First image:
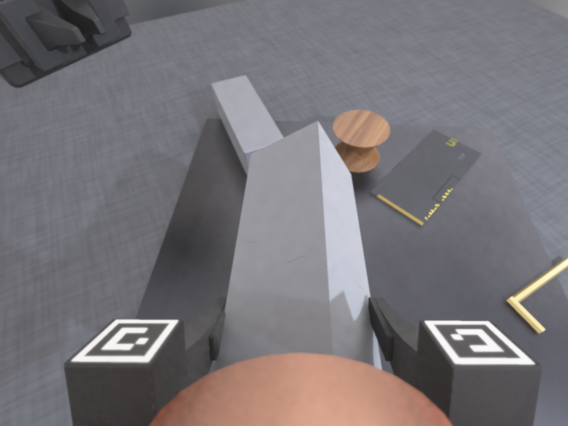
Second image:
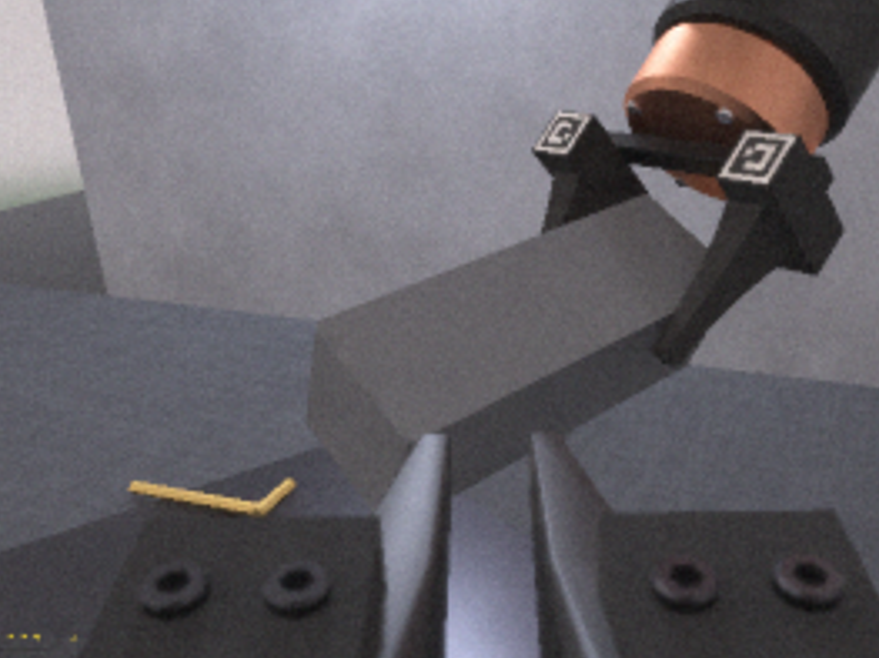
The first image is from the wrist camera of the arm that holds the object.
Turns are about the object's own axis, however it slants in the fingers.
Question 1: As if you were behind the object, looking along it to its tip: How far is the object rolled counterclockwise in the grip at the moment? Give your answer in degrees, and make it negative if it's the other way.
30.1
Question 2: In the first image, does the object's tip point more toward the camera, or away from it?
away
